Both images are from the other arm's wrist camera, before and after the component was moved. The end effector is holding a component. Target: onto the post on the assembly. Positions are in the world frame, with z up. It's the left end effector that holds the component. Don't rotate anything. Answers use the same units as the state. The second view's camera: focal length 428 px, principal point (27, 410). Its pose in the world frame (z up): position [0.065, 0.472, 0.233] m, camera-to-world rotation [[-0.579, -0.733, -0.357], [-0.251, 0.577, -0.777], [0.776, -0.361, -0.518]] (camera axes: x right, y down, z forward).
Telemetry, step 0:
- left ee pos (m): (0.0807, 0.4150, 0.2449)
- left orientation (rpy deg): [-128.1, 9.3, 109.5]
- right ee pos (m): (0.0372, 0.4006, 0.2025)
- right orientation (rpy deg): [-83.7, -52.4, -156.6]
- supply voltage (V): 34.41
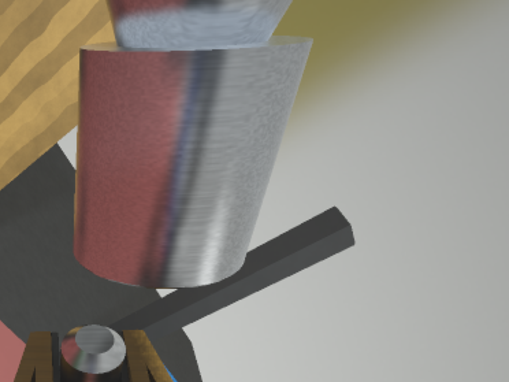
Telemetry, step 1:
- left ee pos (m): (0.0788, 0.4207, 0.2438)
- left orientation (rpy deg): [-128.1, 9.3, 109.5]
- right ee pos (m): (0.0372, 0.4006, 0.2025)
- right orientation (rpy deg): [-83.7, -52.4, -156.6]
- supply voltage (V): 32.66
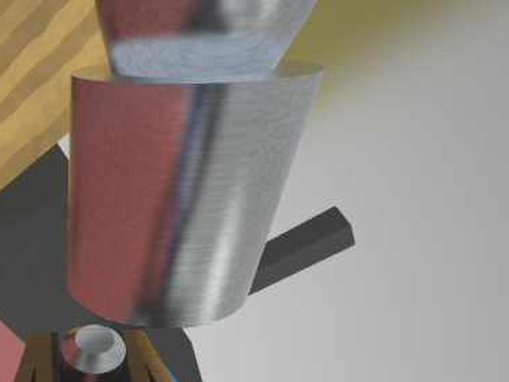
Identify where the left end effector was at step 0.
(0.0807, 0.4150, 0.2449)
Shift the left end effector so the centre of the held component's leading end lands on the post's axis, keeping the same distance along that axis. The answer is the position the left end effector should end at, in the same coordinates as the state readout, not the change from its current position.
(0.0825, 0.4213, 0.2391)
